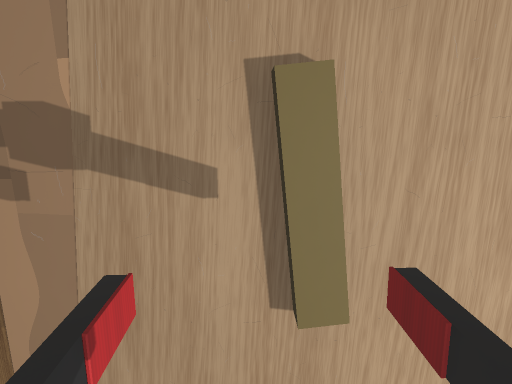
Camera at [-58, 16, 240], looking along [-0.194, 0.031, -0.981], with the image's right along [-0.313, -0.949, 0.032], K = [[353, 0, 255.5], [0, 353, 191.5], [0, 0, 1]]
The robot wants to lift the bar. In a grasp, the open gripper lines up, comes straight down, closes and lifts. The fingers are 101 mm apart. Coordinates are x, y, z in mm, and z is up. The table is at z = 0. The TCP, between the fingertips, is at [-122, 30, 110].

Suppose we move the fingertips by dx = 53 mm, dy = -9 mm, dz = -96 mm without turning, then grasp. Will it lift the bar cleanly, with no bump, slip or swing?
No.

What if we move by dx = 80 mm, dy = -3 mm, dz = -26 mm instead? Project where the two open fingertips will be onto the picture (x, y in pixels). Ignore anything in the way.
[87, 97] and [324, 95]

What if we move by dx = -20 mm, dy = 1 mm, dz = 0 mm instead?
[151, 337] and [397, 330]
